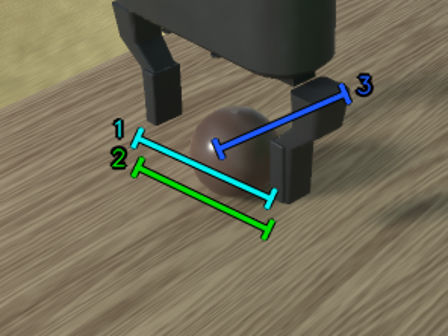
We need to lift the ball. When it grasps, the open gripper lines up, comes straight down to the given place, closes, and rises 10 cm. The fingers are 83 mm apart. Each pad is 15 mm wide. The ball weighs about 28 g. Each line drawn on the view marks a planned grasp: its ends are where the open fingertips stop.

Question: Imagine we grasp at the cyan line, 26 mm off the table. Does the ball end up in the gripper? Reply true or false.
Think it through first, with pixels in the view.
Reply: Open fingertips: [137, 138] and [270, 198]
Way in: clear.
The fingers overlap it by 9 mm from their tips.
They only catch its edge, so the first finger pushes it aside.
Answer: false
